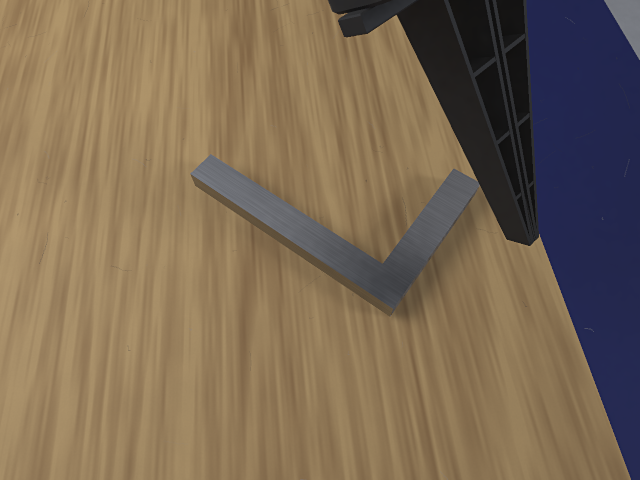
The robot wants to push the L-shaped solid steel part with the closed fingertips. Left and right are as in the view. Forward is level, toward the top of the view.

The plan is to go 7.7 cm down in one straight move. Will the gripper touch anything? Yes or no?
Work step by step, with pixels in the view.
Path of the gripper's tip: (522, 238) to (474, 297)
Height above the table: 5.1 cm to -2.6 cm
After 4.9 cm, a finger hits the table at (483, 272).
Answer: Yes
